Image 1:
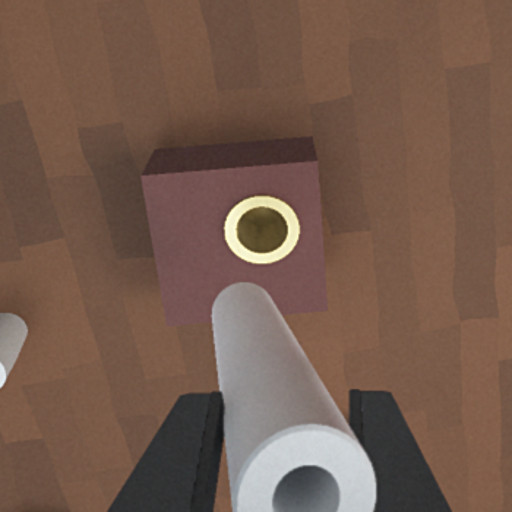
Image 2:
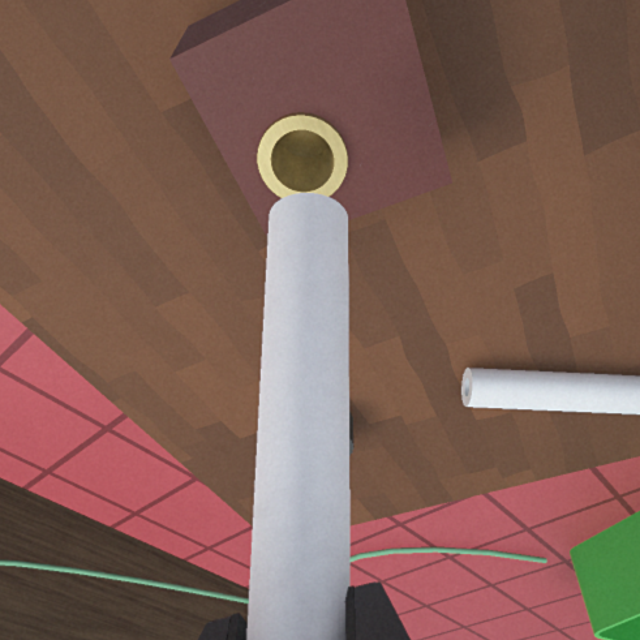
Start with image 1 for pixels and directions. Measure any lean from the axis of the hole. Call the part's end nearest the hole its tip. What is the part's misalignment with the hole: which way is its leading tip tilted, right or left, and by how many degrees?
Left, 5 degrees
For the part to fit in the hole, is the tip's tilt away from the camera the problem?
Yes
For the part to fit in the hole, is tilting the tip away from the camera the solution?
No
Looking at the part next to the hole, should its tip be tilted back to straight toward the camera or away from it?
Its tip should be tilted back toward the camera.
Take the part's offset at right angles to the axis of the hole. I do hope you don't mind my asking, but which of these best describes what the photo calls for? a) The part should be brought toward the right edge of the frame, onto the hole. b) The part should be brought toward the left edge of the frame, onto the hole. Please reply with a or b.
a
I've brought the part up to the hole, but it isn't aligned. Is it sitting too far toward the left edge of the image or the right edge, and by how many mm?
The left edge, 4 mm
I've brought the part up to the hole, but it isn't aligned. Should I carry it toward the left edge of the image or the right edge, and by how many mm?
The right edge, 4 mm
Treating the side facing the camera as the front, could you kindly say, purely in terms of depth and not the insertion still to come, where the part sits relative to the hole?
Behind it
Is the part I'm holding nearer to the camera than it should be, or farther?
It's farther than it should be.
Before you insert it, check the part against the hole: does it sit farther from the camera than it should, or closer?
Farther
